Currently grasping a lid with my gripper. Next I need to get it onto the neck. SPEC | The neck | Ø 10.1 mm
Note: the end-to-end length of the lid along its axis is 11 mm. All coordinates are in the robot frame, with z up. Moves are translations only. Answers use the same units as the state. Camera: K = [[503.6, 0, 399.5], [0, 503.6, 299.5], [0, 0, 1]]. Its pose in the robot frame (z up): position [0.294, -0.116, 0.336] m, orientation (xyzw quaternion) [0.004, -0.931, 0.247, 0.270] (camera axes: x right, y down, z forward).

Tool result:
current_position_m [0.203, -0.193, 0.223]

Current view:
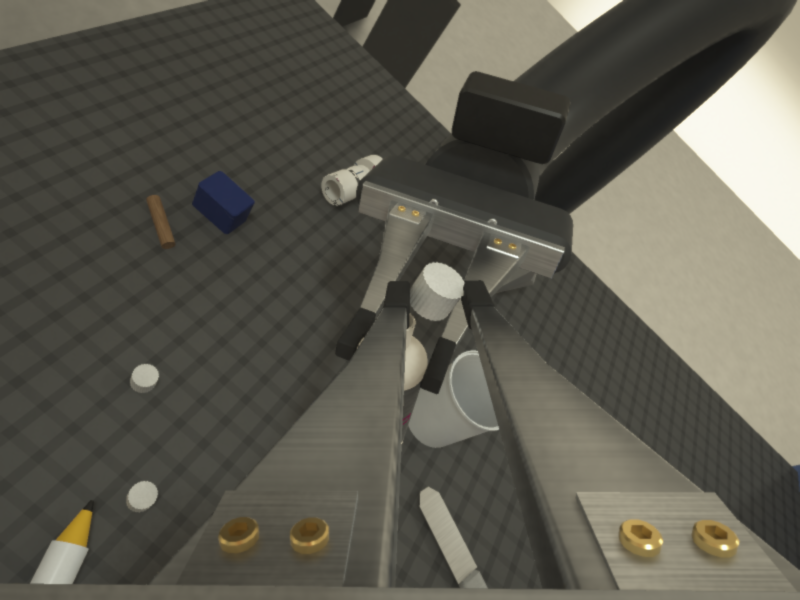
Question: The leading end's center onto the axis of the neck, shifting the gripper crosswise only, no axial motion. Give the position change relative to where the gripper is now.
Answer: [0.006, -0.003, -0.003]
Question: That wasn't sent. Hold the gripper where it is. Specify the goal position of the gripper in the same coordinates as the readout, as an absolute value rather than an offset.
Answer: [0.203, -0.193, 0.223]
